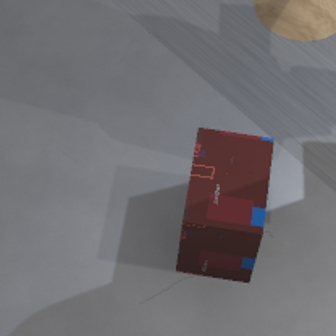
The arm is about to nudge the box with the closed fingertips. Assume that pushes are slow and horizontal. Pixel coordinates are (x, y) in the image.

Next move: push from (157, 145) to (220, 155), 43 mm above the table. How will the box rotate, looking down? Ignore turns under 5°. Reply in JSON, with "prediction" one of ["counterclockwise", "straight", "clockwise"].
{"prediction": "clockwise"}
